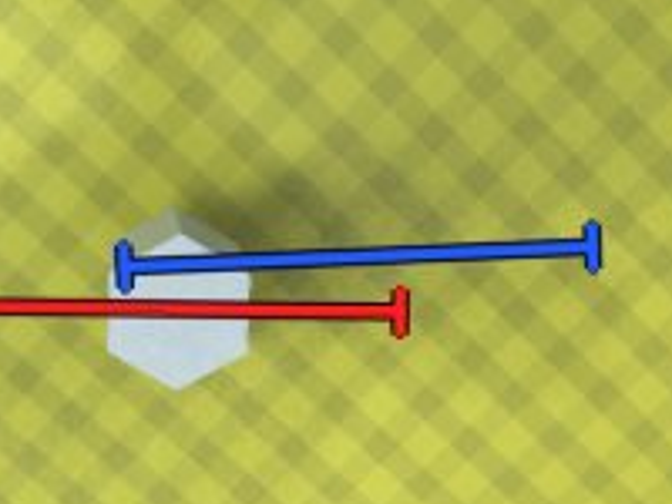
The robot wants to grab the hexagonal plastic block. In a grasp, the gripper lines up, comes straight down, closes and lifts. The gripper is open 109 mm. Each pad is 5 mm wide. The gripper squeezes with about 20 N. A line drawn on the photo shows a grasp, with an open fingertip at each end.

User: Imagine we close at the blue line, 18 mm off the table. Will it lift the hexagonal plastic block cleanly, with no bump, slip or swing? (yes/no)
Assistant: no
